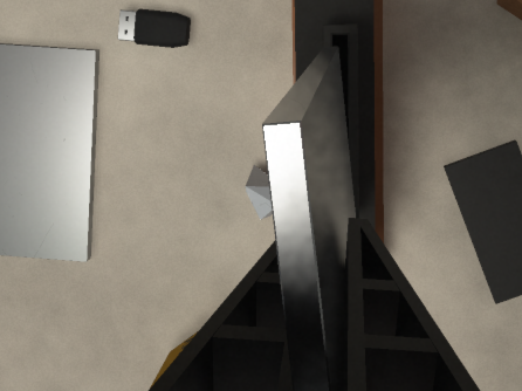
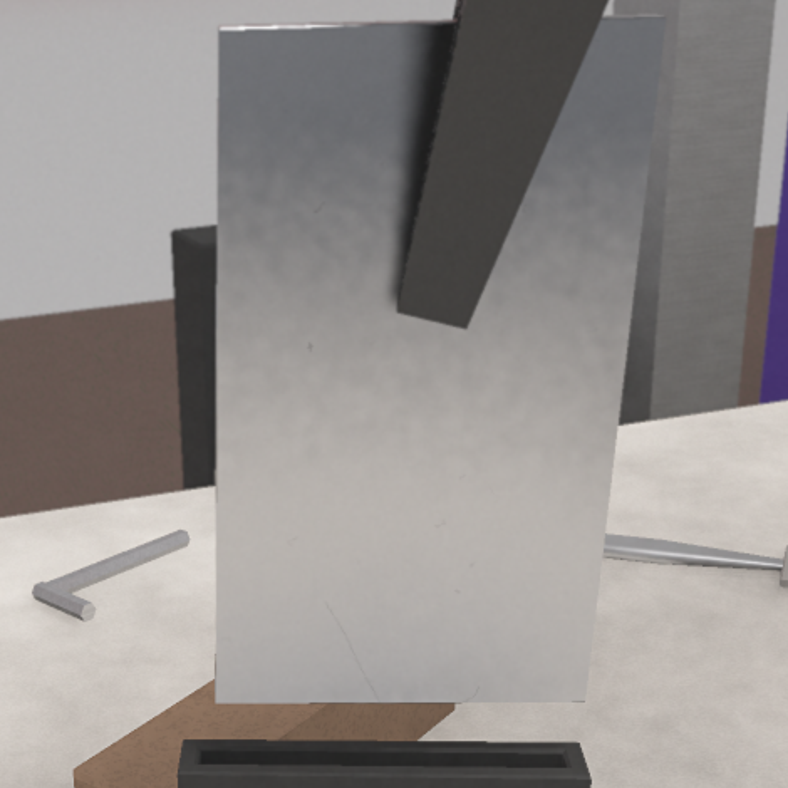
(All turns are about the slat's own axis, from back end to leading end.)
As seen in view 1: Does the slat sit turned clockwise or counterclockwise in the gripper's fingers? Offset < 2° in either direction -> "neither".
Counterclockwise
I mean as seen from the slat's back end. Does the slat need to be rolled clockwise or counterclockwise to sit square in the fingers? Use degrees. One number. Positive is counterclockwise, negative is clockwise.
-9.1
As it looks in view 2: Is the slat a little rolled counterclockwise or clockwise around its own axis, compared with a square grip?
Counterclockwise
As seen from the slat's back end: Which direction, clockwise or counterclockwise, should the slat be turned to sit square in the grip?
Clockwise
